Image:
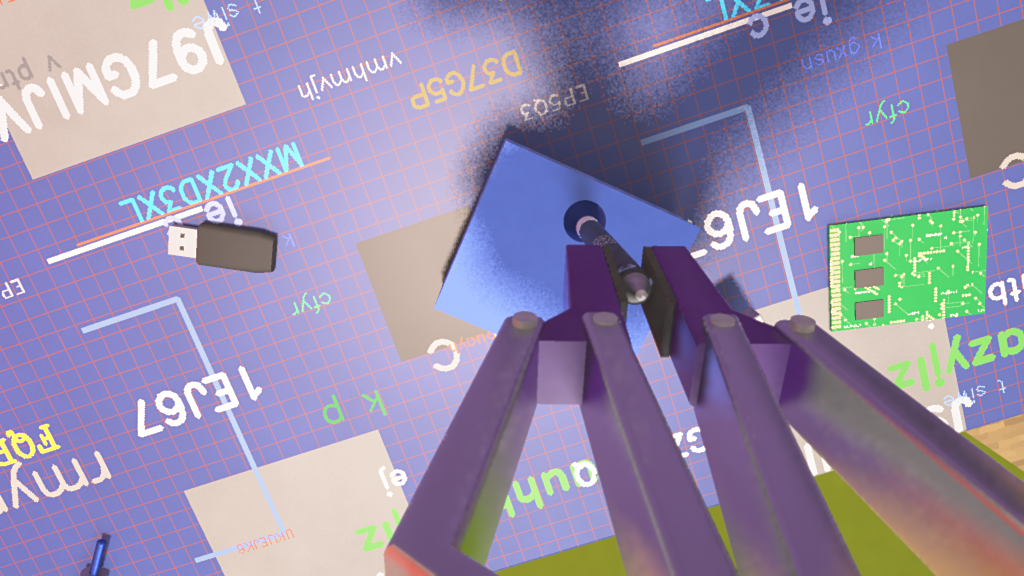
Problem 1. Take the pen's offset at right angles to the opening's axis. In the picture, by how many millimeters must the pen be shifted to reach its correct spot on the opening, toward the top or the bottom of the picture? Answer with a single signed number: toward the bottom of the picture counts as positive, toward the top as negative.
-1.4 mm

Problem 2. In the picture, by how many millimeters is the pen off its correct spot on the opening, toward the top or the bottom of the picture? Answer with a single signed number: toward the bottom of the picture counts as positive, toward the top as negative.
+1.4 mm
